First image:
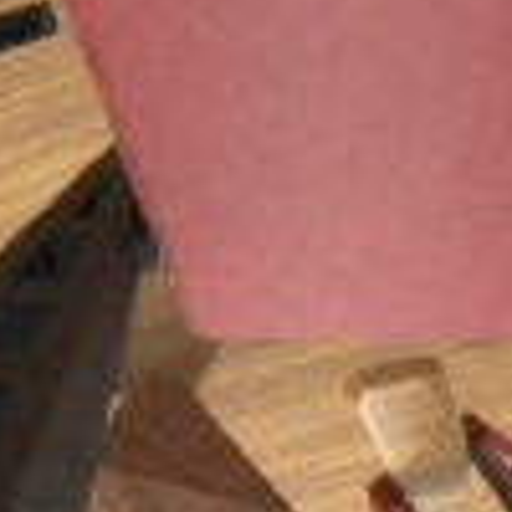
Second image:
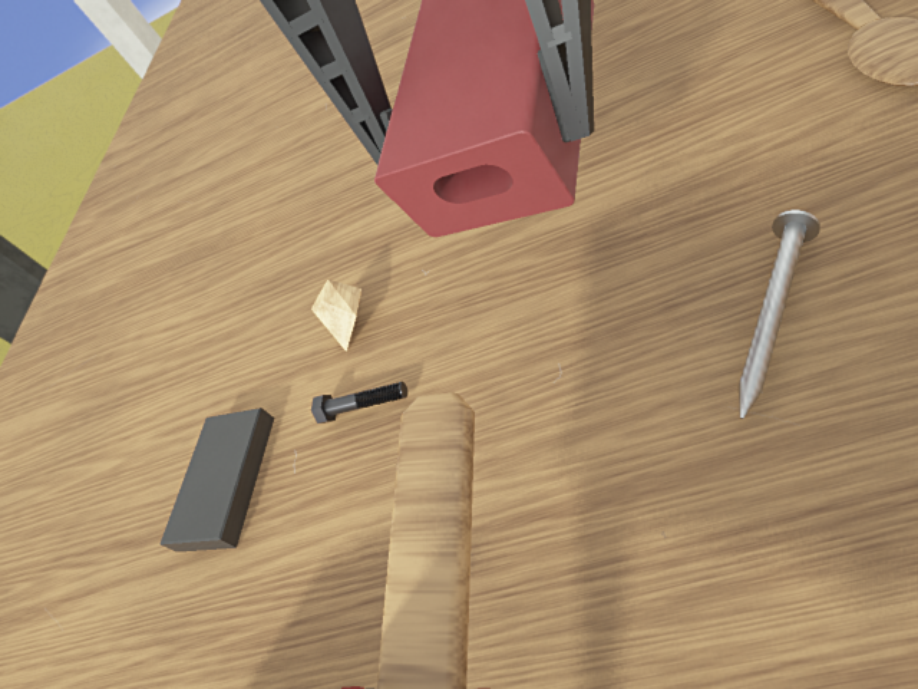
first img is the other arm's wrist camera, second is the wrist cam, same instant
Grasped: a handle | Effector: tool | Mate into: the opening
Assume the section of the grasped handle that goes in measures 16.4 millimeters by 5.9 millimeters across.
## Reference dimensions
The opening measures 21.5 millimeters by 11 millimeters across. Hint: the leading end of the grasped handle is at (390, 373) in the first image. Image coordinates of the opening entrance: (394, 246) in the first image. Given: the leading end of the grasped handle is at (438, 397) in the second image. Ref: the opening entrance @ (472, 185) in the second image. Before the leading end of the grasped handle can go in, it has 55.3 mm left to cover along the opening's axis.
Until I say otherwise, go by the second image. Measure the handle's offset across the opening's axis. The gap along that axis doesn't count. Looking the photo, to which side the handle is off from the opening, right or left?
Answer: Right
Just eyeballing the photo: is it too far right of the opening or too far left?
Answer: It's too far right.
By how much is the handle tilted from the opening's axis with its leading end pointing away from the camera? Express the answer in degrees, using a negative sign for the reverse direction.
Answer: 5
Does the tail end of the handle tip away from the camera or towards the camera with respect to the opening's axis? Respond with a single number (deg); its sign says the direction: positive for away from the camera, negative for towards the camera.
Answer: -5
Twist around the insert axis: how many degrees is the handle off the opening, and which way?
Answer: 12°, clockwise
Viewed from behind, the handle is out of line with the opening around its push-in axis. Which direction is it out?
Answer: Clockwise
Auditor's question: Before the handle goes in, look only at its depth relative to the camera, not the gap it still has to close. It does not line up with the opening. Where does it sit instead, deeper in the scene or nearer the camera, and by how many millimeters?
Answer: Deeper in the scene, 1.9 mm
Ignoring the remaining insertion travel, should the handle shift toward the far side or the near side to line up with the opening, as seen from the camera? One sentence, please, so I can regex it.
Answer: It should shift toward the near side.
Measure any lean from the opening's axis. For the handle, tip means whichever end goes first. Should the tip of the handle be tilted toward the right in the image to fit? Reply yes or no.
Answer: yes
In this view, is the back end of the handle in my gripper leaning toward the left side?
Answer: No
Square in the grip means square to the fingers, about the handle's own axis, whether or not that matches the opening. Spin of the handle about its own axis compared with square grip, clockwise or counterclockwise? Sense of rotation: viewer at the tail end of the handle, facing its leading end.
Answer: counterclockwise
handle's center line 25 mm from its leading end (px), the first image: (409, 417)
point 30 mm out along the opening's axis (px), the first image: (392, 332)
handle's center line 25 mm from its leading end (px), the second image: (431, 514)
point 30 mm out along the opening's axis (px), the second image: (452, 290)
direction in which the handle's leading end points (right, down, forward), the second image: [0.04, -0.88, 0.47]
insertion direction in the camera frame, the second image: [0.16, -0.90, 0.40]
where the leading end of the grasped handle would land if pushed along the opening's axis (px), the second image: (476, 190)
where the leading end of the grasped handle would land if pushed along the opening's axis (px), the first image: (393, 229)
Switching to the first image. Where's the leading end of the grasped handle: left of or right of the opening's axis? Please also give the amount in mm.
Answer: 0.2 mm left
